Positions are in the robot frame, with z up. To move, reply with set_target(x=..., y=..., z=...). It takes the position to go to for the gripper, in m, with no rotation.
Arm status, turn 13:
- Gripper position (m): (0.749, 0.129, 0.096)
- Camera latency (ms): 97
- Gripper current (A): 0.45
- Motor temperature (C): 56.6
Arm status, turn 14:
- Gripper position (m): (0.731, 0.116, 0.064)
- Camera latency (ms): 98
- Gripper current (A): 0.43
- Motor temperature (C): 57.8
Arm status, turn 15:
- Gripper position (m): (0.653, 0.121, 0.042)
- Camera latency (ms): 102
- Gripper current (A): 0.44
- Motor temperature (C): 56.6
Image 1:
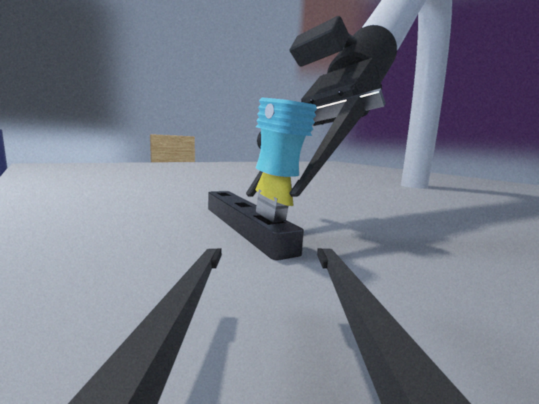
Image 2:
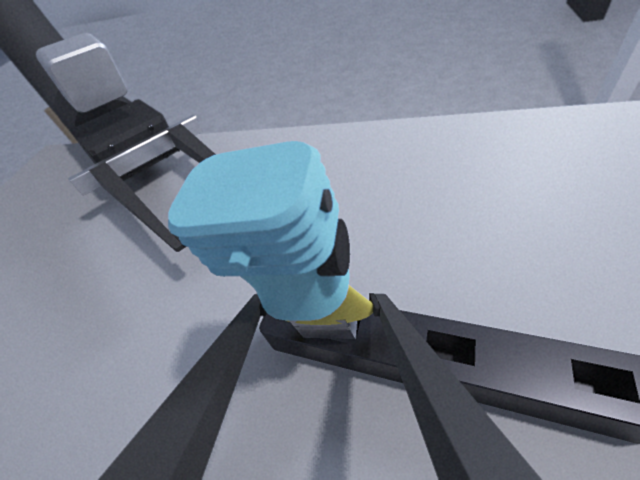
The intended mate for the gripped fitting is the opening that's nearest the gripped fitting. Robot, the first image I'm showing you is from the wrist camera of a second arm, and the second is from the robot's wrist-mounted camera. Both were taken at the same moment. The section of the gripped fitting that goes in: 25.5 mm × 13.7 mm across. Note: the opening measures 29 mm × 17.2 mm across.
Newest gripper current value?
0.44 A
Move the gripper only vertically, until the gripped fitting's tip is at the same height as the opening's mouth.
set_target(x=0.653, y=0.121, z=0.040)
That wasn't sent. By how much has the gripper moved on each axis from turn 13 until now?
(-0.096, -0.008, -0.054)
